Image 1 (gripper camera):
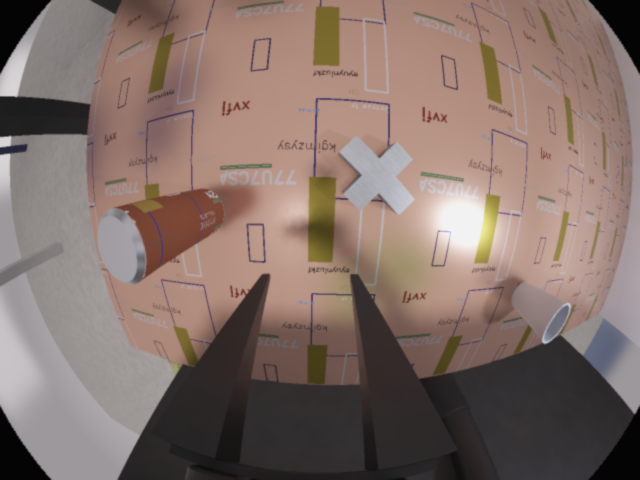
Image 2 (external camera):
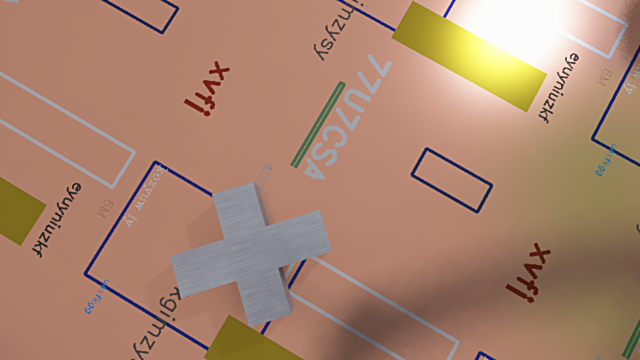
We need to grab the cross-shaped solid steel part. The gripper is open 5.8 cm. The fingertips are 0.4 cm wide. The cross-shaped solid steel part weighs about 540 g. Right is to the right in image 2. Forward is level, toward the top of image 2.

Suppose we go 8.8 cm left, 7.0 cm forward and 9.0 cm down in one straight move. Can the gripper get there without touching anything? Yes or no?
No
